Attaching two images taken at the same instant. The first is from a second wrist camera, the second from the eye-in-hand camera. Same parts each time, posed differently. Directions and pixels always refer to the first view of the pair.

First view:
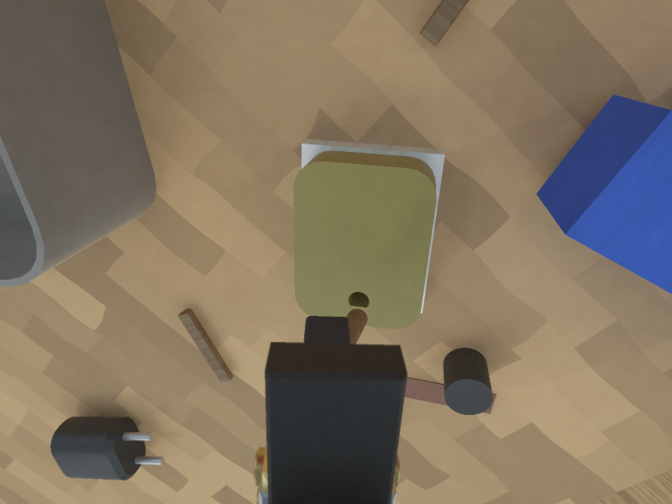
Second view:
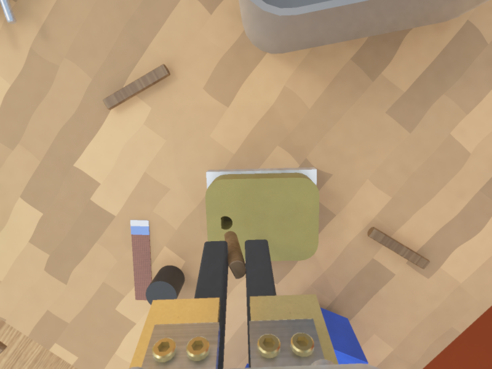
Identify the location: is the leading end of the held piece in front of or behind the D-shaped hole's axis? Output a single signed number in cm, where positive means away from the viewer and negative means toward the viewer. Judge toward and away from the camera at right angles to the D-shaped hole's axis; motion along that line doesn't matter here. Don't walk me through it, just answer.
-0.44
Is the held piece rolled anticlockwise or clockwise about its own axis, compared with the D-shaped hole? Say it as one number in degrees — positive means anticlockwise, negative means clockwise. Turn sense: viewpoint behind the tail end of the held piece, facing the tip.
25
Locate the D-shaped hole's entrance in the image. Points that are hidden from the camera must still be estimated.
[358, 301]
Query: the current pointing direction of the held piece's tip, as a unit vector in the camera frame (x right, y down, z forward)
[0.27, -0.28, 0.92]

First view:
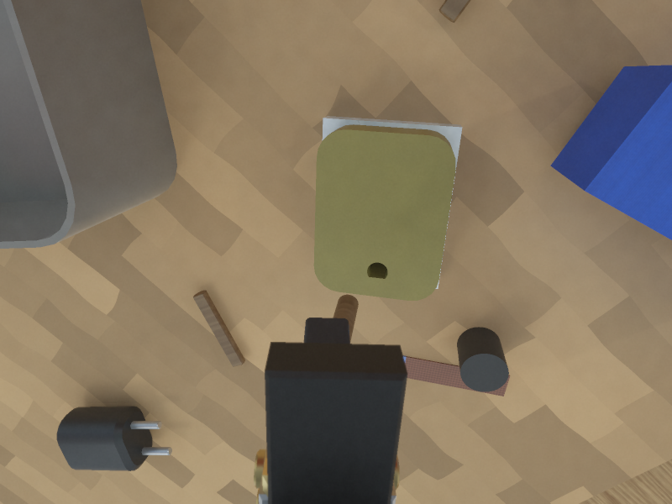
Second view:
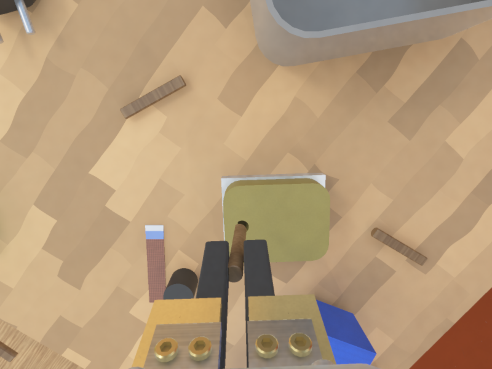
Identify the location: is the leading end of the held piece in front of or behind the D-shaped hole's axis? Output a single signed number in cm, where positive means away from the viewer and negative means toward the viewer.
0.24
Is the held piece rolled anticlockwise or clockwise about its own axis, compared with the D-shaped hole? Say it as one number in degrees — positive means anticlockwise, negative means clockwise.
0
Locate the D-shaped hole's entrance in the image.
[377, 272]
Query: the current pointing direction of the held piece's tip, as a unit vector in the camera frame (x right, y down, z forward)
[0.15, -0.43, 0.89]
